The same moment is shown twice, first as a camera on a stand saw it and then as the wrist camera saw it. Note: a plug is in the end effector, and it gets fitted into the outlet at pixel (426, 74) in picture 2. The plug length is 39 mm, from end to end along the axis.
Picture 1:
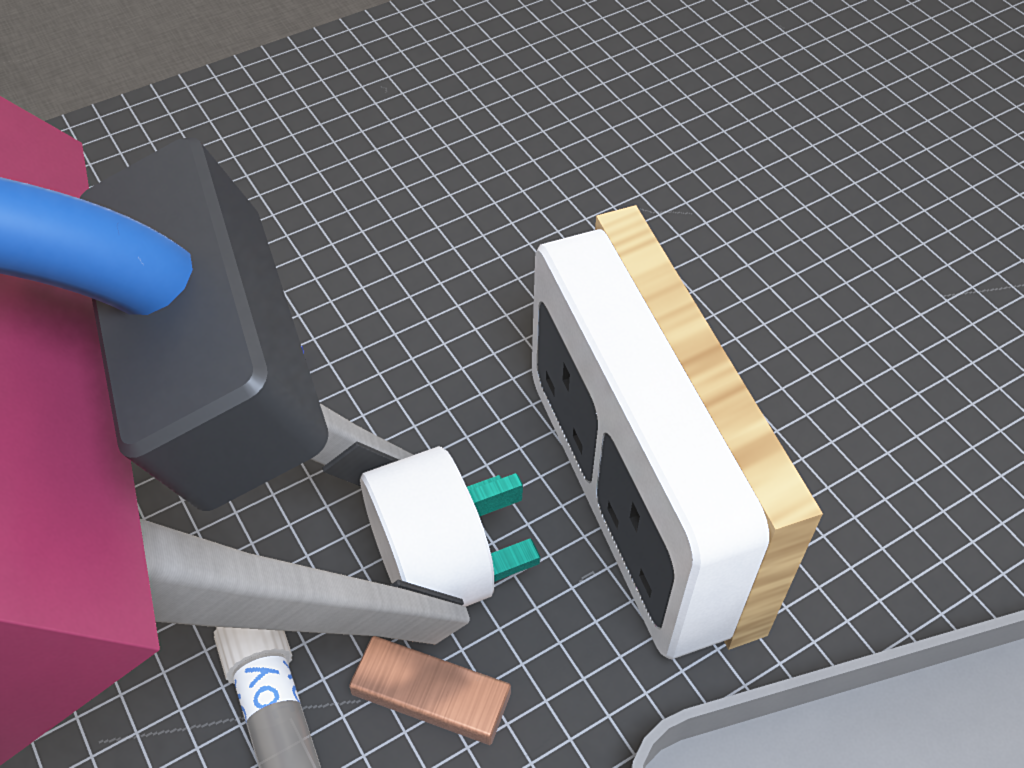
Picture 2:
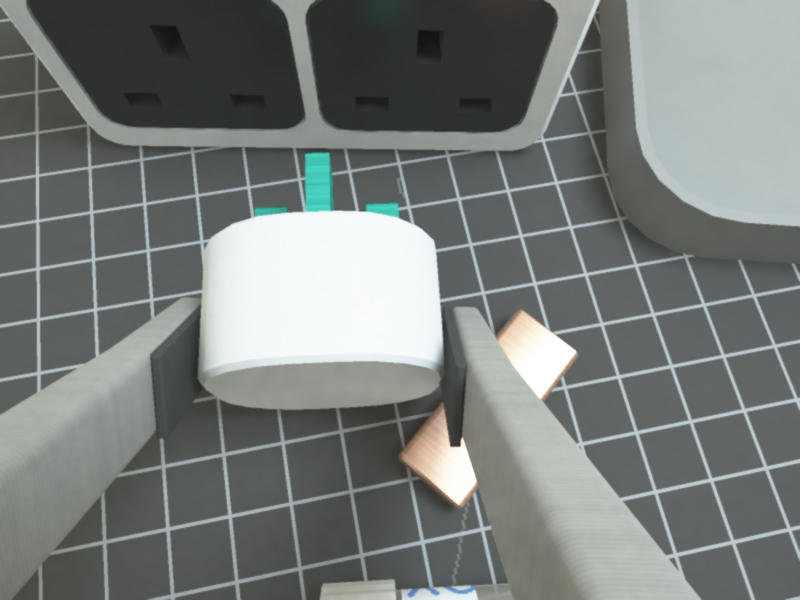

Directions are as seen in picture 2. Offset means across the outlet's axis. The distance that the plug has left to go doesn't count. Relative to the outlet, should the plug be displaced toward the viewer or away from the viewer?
Toward the viewer

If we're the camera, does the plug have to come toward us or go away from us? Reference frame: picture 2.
toward us

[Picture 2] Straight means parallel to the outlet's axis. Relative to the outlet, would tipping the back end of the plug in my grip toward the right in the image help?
No

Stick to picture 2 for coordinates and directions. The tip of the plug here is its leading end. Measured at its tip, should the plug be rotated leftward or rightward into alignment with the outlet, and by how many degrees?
Rightward, 3°

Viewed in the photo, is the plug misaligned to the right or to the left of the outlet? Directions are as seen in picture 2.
Left

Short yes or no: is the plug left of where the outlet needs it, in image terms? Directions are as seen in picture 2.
Yes
